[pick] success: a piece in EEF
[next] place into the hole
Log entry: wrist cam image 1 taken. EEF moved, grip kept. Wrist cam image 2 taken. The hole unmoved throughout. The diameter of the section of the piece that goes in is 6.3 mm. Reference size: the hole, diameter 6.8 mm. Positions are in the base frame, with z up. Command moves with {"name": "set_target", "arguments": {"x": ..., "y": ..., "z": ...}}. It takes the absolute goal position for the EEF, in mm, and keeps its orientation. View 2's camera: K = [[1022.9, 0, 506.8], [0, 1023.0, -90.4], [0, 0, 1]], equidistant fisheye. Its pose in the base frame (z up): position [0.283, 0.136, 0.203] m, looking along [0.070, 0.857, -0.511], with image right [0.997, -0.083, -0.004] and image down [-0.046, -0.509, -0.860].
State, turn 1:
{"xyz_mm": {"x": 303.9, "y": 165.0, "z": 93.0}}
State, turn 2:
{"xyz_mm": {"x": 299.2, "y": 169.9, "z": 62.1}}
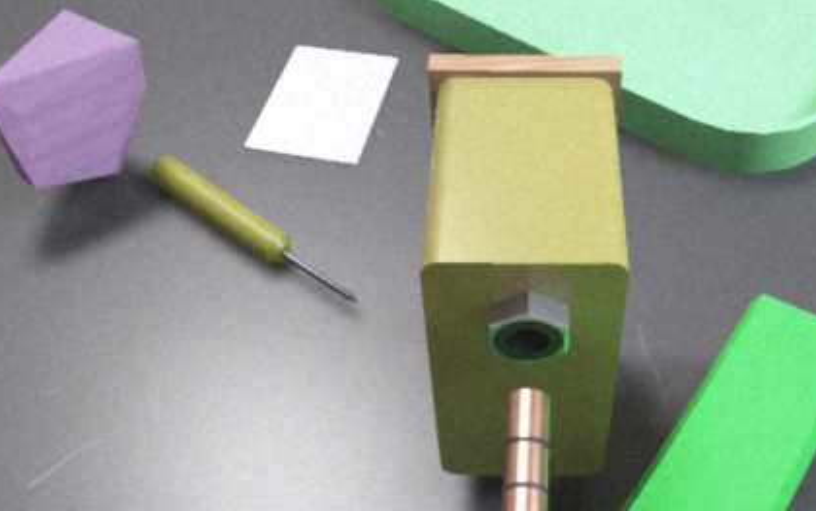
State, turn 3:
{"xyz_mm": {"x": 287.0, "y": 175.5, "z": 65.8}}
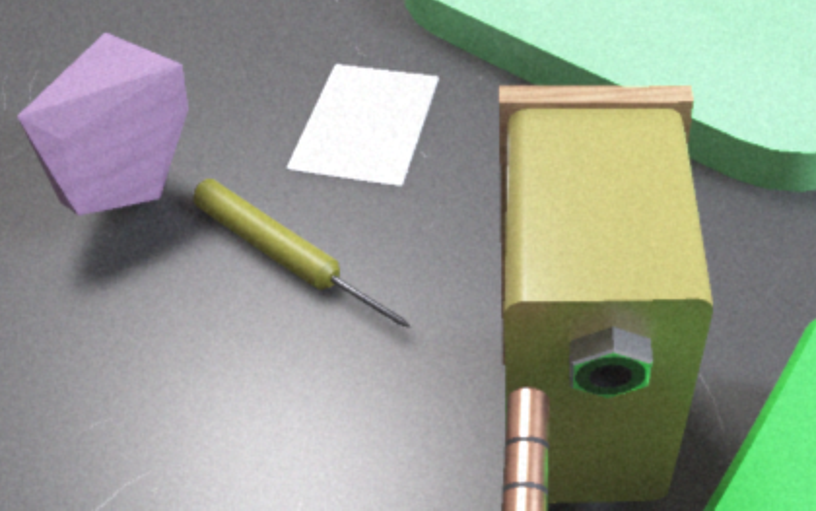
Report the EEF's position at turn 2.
{"x": 299.2, "y": 169.9, "z": 62.1}
